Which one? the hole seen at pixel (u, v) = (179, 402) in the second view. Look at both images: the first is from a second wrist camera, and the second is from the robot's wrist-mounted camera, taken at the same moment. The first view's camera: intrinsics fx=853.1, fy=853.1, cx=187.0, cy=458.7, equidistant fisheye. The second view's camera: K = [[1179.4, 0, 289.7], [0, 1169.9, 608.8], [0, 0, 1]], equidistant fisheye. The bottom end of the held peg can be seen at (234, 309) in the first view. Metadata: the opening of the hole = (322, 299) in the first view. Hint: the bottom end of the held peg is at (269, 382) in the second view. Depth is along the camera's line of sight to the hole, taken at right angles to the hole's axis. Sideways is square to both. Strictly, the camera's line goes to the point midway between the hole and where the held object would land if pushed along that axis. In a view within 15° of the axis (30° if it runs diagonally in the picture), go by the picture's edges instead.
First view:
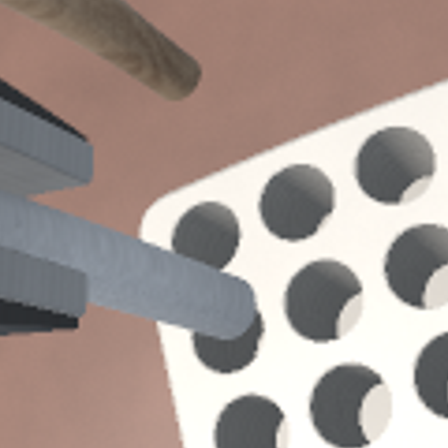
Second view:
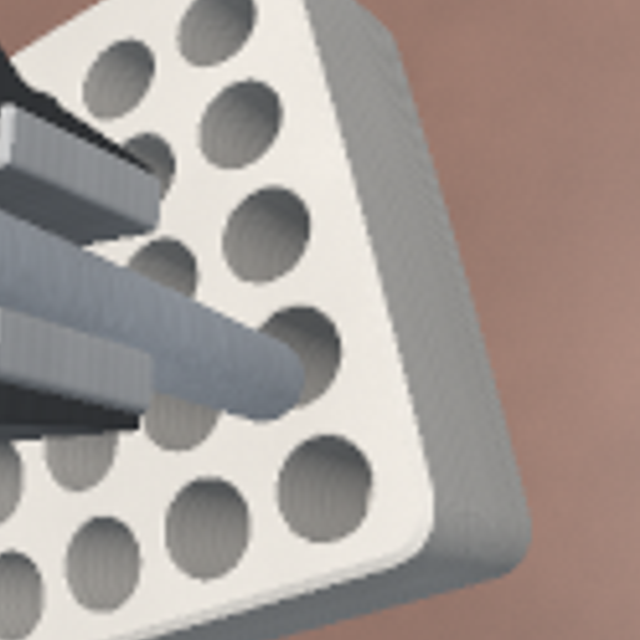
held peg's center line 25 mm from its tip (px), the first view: (147, 281)
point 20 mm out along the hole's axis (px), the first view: (278, 276)
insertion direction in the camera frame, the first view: [0.49, 0.01, 0.87]
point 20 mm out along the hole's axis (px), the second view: (94, 378)
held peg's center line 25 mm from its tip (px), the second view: (188, 350)
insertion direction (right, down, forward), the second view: [0.49, 0.01, 0.87]
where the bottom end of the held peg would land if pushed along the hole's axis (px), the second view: (276, 385)
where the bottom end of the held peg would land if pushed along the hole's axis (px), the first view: (239, 311)

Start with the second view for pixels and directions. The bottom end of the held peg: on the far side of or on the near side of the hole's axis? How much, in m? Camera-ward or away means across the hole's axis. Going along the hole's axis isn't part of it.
near side, 0.0153 m

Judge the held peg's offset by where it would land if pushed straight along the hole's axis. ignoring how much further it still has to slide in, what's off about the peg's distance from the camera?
it's too close

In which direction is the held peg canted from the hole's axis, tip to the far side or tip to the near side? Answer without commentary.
far side

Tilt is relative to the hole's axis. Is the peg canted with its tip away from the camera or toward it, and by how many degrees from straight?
Tip away from the camera, 8°
